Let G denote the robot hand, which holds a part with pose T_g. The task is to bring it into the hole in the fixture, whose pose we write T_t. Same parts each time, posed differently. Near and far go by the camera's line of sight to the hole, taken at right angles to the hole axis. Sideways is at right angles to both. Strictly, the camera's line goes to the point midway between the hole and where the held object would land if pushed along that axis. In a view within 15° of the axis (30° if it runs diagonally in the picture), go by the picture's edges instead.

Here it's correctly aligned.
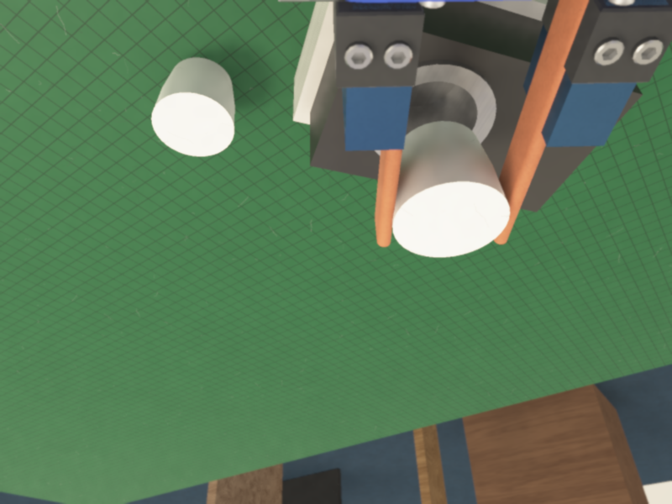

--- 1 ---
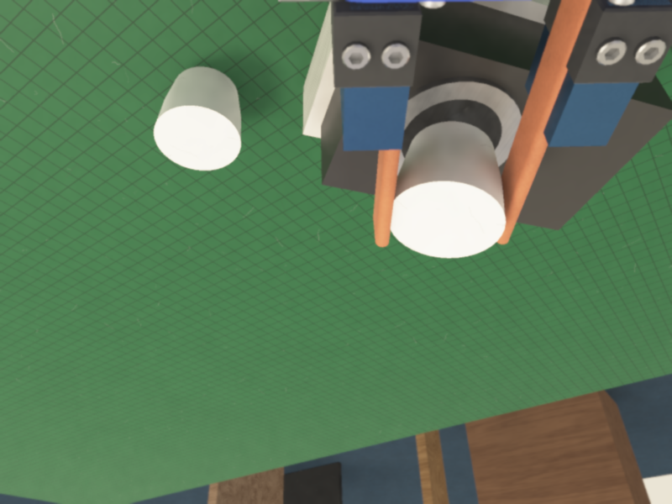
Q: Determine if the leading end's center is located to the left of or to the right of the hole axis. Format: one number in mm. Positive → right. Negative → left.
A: -1.0

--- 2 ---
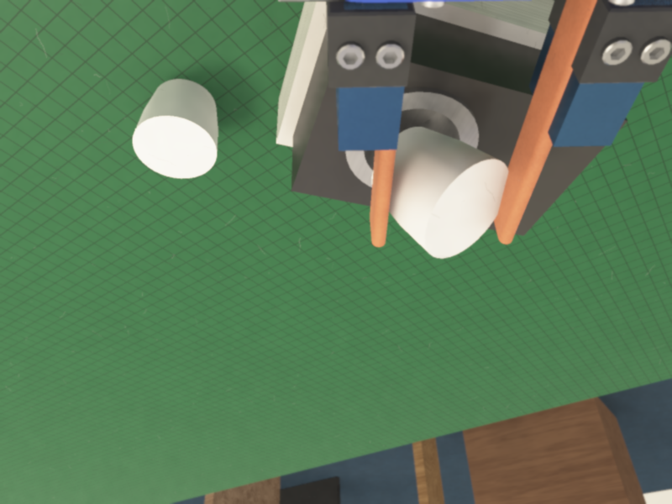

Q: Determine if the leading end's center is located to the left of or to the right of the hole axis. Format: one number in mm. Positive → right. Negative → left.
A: -3.2

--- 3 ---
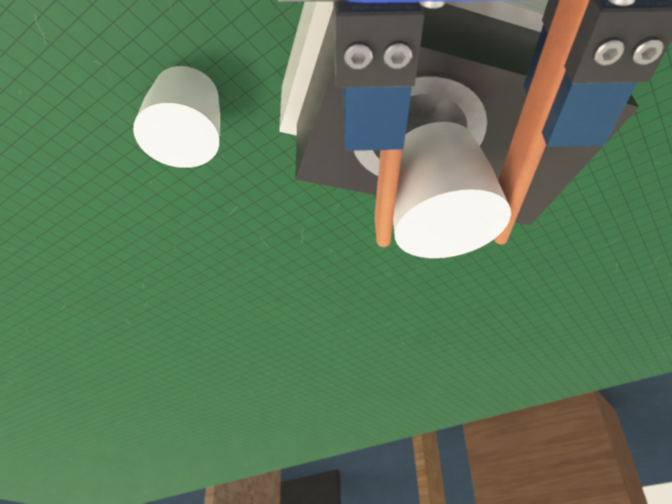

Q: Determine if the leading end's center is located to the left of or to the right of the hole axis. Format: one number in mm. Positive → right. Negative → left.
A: 3.4

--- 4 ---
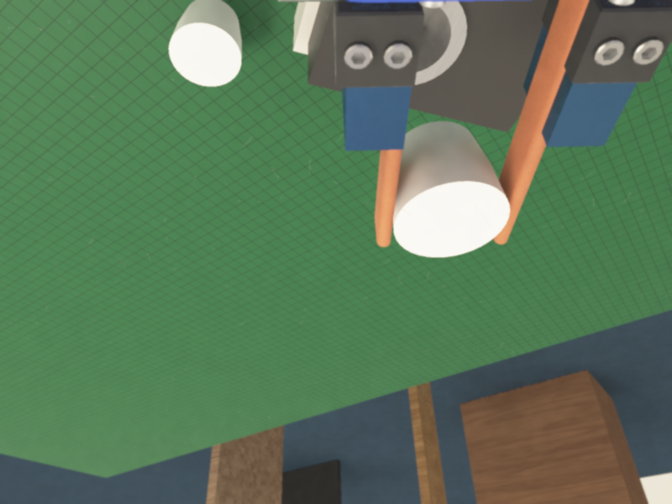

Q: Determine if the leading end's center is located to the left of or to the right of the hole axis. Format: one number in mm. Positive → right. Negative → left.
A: -0.1

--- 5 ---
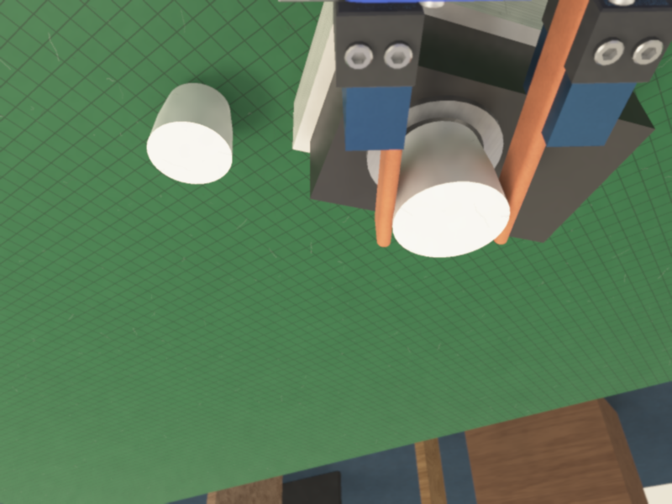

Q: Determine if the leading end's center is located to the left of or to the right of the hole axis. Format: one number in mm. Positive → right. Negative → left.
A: 0.8

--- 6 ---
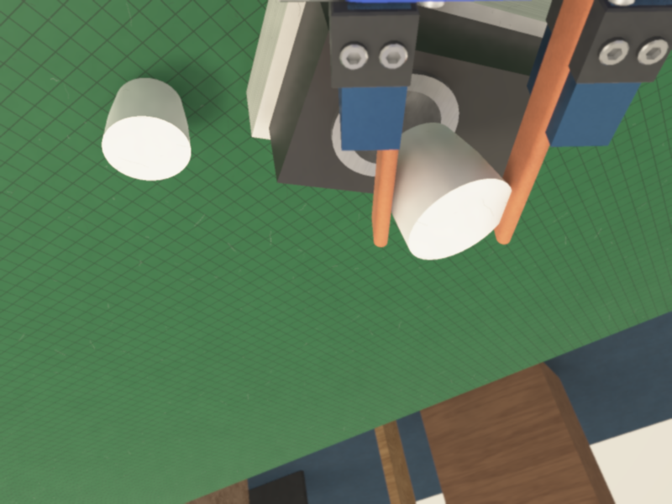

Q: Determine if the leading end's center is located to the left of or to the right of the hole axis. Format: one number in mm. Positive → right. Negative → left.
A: 3.2

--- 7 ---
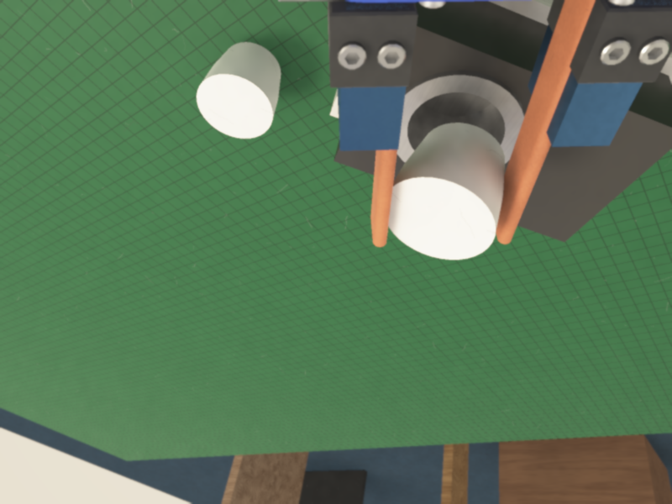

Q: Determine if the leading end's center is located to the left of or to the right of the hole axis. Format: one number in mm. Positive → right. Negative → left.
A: 2.7
